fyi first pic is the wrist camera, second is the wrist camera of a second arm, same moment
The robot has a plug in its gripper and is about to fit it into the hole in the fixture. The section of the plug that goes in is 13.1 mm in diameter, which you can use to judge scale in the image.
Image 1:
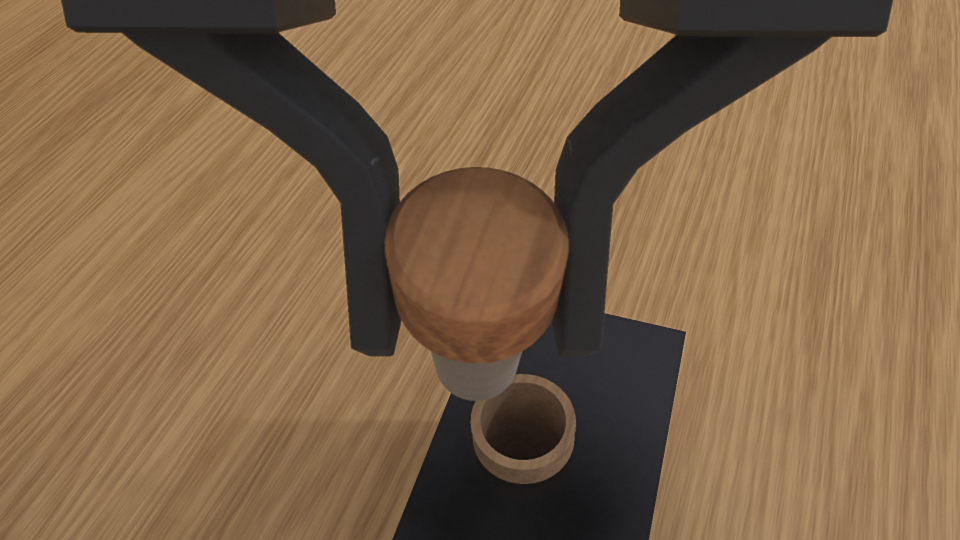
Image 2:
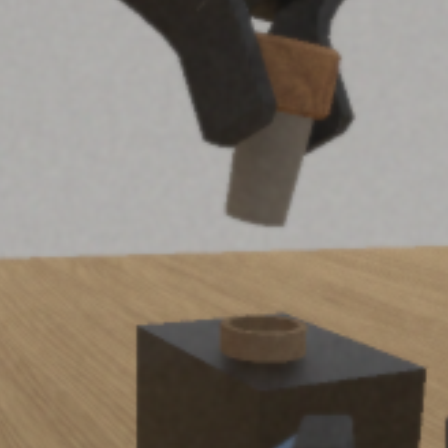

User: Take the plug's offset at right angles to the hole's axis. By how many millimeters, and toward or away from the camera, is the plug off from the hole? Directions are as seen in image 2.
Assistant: 6 mm toward the camera.
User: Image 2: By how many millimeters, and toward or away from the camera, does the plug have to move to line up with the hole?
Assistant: 6 mm away from the camera.
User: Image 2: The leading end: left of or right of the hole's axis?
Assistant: left
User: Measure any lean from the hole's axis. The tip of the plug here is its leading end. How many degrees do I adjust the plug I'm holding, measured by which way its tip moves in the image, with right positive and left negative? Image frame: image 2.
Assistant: 9.2°
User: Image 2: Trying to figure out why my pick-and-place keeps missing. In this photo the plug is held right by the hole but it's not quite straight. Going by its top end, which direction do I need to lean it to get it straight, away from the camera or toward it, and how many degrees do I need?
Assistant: Away from the camera, 3.3°
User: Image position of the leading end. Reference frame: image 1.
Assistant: (476, 361)
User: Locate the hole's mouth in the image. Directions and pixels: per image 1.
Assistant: (523, 419)
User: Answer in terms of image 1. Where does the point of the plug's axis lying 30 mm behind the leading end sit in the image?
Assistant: (476, 244)
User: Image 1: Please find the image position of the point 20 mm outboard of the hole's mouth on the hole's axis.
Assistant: (521, 352)
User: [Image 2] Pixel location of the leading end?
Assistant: (254, 218)
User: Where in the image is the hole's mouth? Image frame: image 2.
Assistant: (263, 324)
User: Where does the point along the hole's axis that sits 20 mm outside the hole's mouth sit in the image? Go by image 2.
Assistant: (268, 222)
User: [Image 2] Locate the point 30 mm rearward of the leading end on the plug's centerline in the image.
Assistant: (289, 51)
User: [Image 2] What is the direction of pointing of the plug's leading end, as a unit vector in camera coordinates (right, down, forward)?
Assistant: [-0.21, 0.93, 0.31]
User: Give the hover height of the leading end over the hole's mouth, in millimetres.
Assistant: 21 mm
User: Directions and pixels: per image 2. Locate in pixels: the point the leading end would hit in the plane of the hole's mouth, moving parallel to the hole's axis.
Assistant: (250, 330)
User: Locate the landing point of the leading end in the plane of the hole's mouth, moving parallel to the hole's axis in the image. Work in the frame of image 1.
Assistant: (484, 431)
